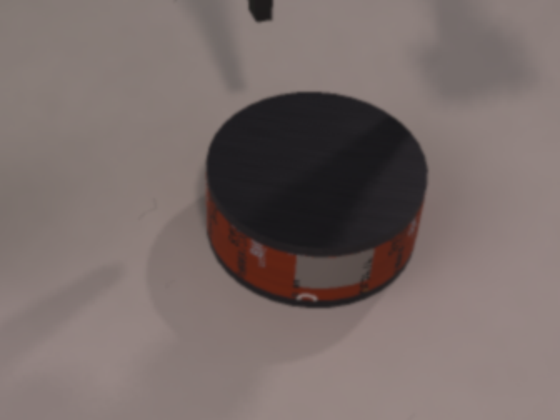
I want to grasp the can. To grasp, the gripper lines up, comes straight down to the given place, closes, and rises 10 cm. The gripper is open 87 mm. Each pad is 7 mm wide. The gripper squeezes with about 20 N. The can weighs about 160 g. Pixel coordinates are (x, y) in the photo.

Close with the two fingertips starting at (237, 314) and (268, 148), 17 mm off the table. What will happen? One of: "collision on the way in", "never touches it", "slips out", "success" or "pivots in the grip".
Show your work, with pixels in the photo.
Way in: a finger hits the can at (262, 113).
Answer: collision on the way in
